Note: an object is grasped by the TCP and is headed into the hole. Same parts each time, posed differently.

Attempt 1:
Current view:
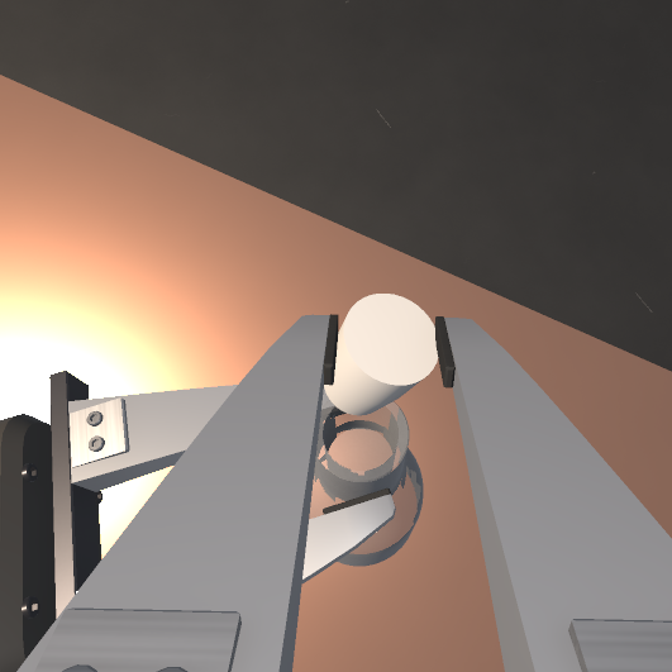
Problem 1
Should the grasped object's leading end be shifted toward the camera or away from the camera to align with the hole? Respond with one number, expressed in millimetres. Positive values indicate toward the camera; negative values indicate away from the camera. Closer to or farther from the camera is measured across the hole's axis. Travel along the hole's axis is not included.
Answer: 5.3
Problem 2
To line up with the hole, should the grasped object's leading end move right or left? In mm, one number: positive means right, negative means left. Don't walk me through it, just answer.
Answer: 1.2

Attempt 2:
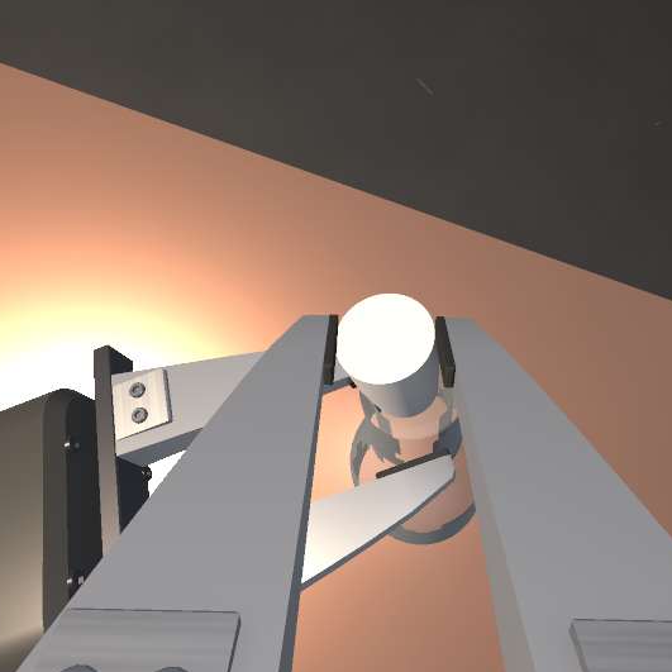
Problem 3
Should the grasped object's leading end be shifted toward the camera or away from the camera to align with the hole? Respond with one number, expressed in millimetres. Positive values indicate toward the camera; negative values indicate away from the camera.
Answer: -0.4
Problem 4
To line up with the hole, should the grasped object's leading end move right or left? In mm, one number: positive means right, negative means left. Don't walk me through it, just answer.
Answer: 1.7

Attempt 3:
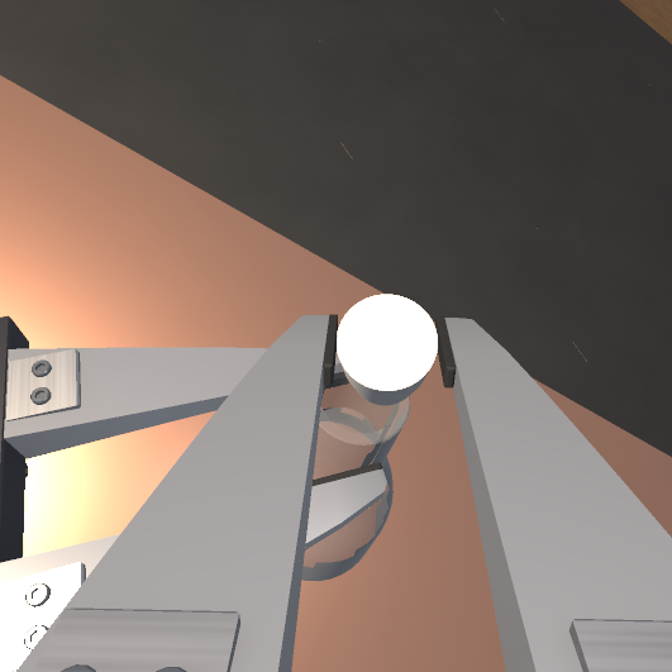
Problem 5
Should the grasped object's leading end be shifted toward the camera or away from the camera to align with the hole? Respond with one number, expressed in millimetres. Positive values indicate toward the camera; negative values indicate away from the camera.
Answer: 5.5
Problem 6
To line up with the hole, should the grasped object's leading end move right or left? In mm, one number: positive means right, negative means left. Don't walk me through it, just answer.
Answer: -3.6

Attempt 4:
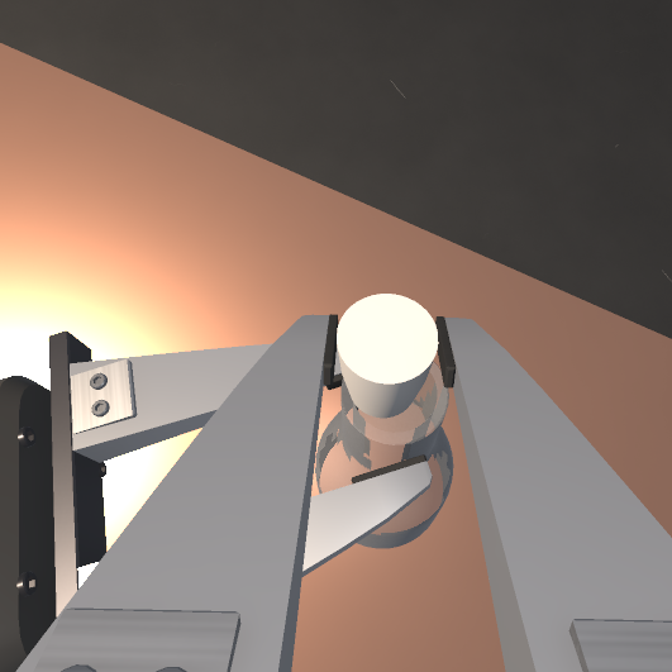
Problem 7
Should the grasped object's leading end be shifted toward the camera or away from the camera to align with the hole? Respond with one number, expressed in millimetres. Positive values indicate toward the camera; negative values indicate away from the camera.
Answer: 0.9
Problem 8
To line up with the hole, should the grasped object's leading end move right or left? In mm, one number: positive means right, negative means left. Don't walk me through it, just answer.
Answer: 3.1

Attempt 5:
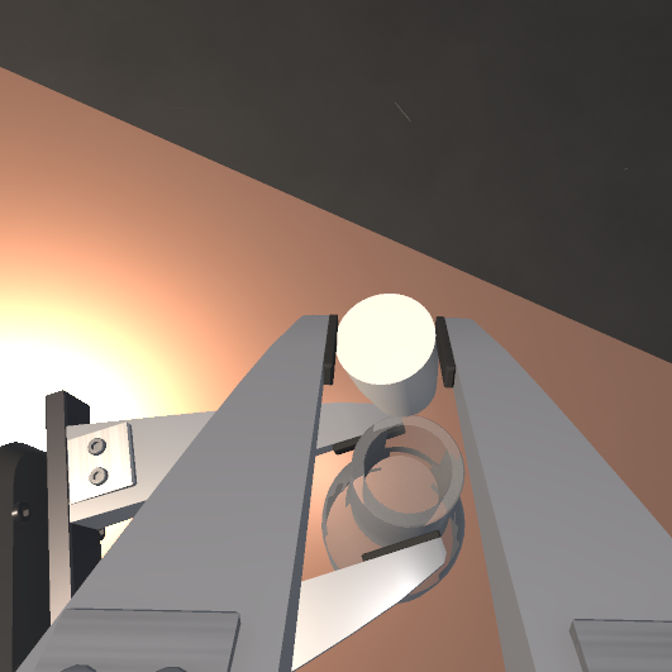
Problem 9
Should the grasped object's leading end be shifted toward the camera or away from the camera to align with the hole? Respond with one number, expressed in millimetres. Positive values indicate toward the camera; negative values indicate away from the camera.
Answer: 18.1
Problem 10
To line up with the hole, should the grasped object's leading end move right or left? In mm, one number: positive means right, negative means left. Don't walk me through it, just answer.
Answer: 5.2

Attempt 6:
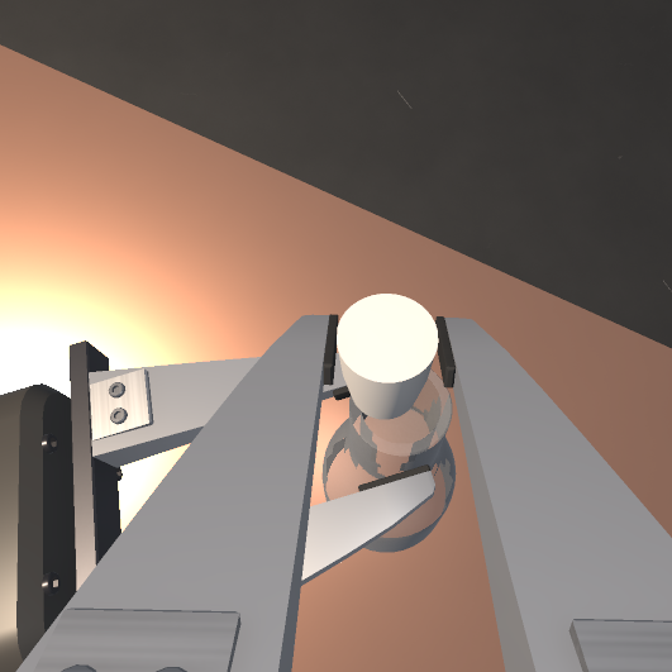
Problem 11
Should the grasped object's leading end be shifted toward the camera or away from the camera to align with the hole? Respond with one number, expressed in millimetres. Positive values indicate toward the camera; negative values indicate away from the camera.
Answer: 0.4
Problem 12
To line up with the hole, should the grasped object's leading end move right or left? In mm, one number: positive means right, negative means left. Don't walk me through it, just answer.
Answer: 4.6

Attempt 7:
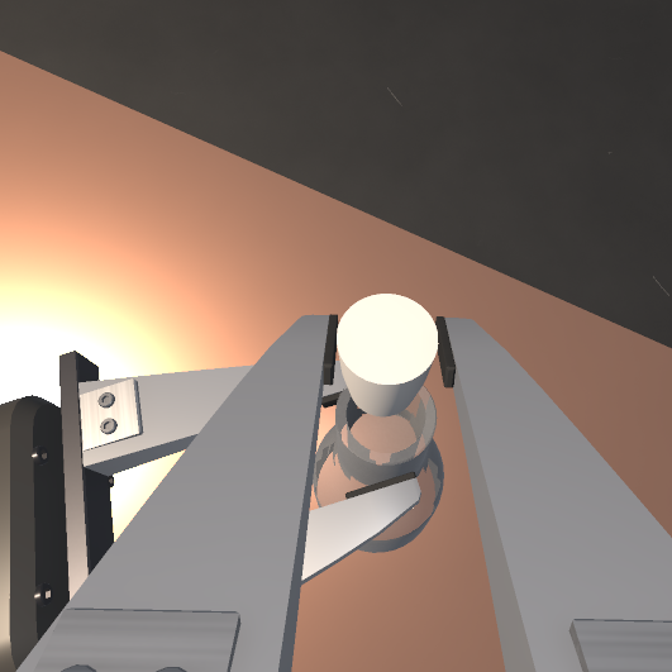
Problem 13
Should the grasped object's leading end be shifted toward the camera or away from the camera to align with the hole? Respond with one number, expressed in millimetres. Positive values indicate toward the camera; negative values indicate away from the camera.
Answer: 3.3
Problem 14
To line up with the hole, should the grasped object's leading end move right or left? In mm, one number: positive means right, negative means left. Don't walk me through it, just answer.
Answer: 1.7

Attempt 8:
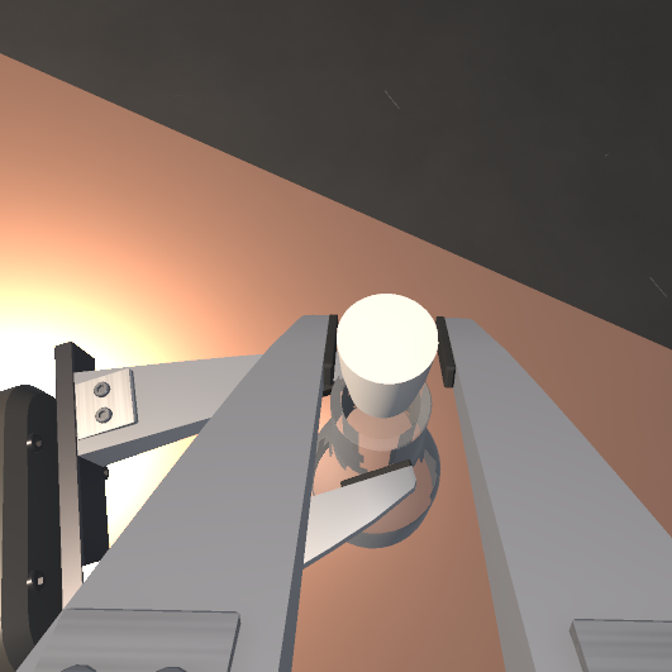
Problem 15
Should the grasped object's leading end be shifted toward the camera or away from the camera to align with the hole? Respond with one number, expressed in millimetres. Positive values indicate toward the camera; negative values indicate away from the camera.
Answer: 0.0
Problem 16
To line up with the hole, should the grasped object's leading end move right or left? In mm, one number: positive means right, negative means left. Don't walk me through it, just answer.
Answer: 0.0
